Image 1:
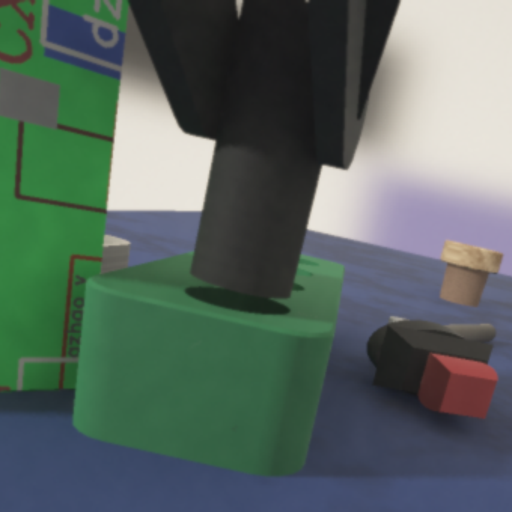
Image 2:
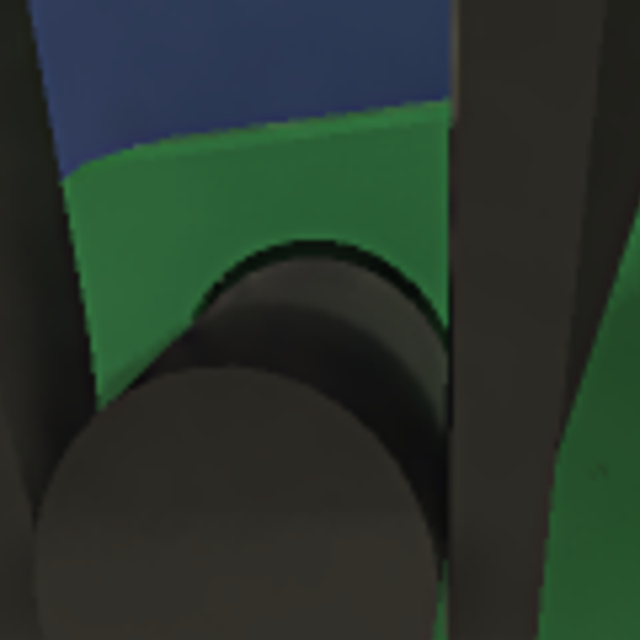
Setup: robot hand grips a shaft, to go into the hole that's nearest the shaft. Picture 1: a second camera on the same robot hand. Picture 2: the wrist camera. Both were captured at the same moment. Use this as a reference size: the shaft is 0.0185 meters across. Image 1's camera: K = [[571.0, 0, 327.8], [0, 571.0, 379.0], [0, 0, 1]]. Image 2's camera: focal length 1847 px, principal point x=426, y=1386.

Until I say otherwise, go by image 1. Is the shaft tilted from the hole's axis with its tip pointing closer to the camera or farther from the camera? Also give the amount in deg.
0 degrees
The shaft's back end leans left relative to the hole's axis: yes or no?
No
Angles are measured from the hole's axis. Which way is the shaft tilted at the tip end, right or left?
Left
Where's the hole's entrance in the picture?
x=238, y=300
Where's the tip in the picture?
x=241, y=284
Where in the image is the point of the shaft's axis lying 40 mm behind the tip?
x=293, y=44
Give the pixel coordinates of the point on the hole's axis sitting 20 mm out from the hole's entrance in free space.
x=258, y=187
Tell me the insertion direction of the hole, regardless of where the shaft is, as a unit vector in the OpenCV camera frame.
[-0.22, 0.93, 0.28]
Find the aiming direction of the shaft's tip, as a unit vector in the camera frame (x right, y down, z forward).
[-0.26, 0.93, 0.27]
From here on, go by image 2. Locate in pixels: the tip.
x=317, y=424
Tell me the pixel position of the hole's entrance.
x=318, y=412
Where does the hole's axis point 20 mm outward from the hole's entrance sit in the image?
x=301, y=465
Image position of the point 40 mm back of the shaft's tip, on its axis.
x=245, y=574
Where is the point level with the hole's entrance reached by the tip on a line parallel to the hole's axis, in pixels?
x=319, y=417
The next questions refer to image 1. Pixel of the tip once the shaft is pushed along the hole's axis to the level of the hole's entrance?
x=238, y=299
